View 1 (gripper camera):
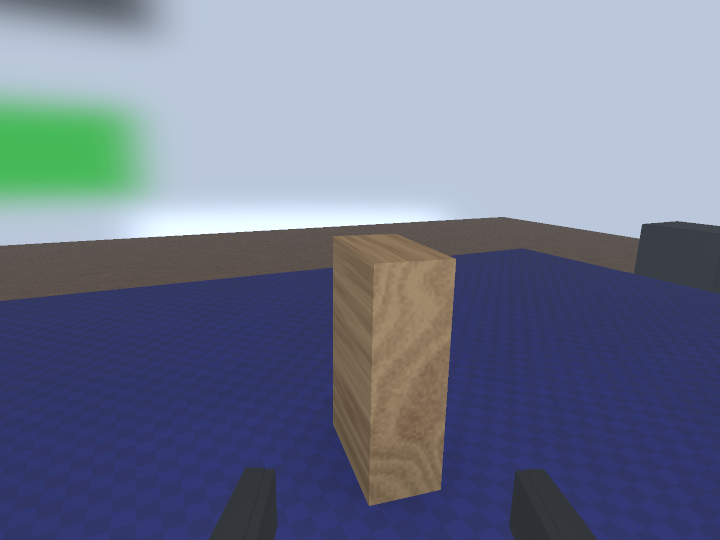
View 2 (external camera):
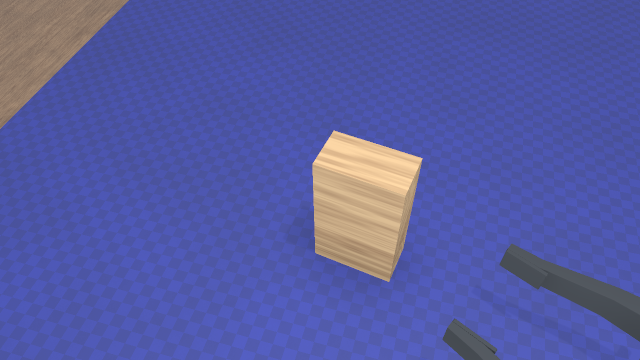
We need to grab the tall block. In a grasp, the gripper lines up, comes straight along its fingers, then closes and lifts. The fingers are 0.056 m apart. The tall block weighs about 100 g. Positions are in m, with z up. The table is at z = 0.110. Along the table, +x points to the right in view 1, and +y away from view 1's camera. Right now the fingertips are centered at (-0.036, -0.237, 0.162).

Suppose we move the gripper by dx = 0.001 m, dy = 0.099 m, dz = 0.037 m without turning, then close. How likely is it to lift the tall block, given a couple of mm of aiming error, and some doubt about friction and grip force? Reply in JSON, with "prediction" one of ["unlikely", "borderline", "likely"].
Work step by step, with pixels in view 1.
Open fingertips: (318, 257) and (447, 259)
Their height above the table: 0.088 m
Way in: clear.
The fingers overlap it by 0.044 m from their tips.
Width at the pads: 0.039 m
Once gripped, the pads press on it head-on.
Weight: about 100 g
Center of mass: (383, 356)
The pads can hold that.
Answer: {"prediction": "likely"}
